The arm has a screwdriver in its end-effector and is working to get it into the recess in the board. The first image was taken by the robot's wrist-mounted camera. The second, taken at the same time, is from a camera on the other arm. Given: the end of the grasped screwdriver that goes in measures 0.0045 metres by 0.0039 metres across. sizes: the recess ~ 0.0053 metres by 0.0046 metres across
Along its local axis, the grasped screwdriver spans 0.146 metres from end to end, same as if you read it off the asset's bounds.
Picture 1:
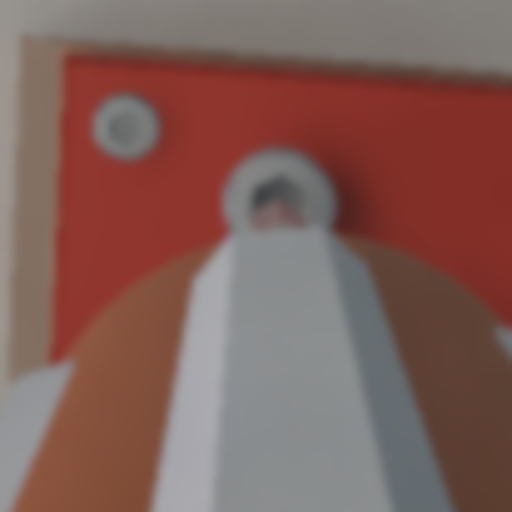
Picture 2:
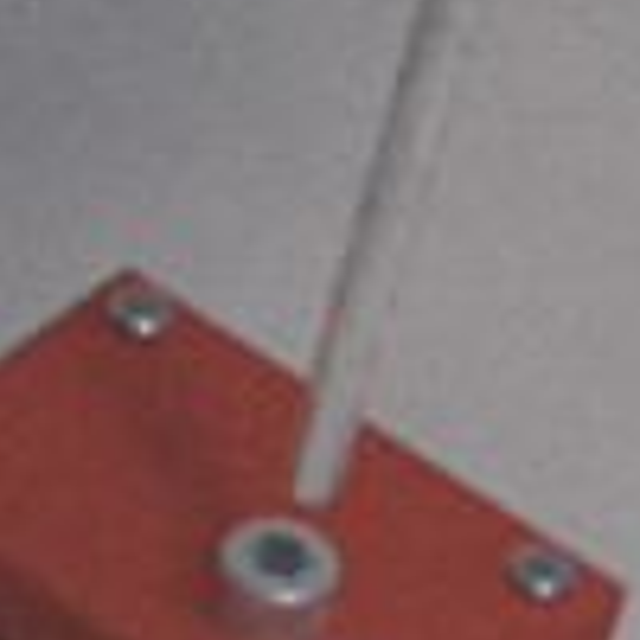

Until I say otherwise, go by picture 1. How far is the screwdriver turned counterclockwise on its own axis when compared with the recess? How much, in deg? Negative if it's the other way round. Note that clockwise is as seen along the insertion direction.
1
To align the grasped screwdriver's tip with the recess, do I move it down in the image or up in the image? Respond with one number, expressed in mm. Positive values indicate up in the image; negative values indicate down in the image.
1
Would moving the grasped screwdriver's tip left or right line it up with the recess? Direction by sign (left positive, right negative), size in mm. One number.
-1
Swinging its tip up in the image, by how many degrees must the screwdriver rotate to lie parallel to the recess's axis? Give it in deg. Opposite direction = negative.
-2
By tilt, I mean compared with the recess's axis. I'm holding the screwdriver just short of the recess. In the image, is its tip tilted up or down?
Up
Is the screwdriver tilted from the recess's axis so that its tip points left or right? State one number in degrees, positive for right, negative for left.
2
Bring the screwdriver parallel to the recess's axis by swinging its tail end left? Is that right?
no
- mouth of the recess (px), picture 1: x=280, y=206
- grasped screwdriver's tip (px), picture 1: x=277, y=227
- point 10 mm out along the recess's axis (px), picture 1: x=285, y=218
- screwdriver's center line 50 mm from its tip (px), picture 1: x=287, y=358
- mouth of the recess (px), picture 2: x=281, y=556
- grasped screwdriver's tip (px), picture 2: x=309, y=485
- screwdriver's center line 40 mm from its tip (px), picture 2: x=433, y=66
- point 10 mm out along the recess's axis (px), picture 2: x=303, y=461
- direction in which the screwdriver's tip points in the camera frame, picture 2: [-0.22, 0.72, 0.66]
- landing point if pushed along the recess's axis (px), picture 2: x=293, y=552
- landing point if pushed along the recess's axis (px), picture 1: x=273, y=218
